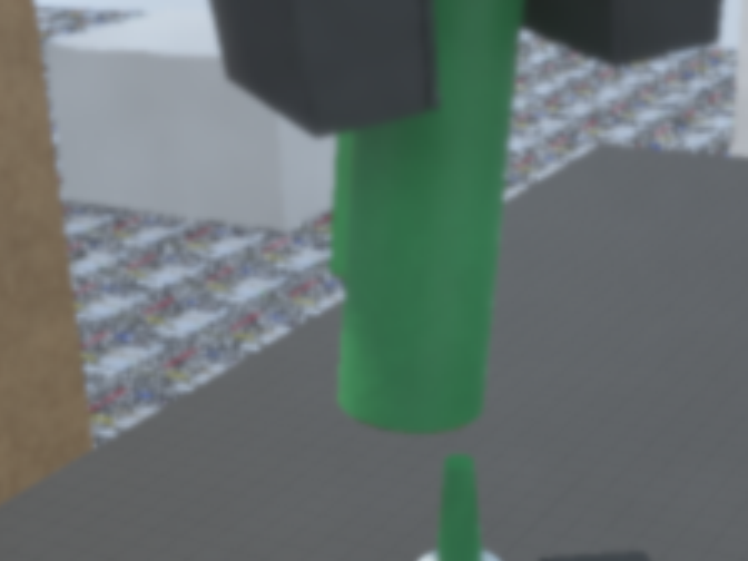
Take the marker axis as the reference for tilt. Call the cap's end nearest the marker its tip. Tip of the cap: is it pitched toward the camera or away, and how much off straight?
Toward, 3°
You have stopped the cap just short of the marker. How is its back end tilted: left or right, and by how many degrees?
Right, 5°
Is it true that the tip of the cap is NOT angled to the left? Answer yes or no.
no
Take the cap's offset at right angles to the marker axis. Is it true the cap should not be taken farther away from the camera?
Yes
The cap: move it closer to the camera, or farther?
Closer
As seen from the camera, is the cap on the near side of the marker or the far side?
far
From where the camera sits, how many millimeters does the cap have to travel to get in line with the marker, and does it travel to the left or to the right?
3.9 mm, to the right
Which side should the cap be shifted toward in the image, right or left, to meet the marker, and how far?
Right, 3.9 mm
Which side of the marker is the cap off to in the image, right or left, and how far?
Left, 3.9 mm
